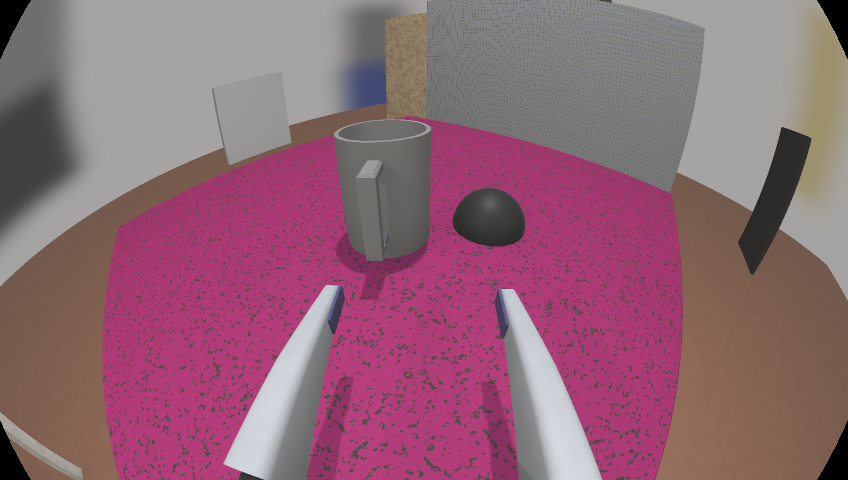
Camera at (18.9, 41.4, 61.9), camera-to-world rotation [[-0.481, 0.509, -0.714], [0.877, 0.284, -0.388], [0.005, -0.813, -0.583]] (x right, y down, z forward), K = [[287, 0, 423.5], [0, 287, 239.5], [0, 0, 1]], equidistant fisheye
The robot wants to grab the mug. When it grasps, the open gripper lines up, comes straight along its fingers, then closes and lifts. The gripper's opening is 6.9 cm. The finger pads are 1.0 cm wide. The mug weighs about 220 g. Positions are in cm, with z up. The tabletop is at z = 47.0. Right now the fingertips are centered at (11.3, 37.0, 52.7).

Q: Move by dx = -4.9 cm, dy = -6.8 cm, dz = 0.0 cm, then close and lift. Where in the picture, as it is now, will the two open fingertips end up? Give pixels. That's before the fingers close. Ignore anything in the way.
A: (318, 209) and (418, 210)

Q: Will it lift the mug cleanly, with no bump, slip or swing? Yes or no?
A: Yes

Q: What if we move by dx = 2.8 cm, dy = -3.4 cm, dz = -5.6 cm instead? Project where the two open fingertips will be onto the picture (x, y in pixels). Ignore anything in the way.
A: (292, 361) and (404, 372)

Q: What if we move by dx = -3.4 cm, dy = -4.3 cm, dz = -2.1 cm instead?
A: (333, 256) and (441, 259)

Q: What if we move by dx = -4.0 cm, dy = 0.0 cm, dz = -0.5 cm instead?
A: (392, 252) and (515, 254)

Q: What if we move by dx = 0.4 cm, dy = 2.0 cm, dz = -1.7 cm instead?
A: (378, 337) and (526, 337)

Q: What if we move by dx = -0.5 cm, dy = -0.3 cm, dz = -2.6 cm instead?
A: (354, 318) and (484, 321)

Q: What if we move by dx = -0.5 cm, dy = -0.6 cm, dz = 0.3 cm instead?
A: (339, 277) and (488, 280)

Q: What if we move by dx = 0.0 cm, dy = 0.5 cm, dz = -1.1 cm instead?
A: (355, 311) and (501, 313)
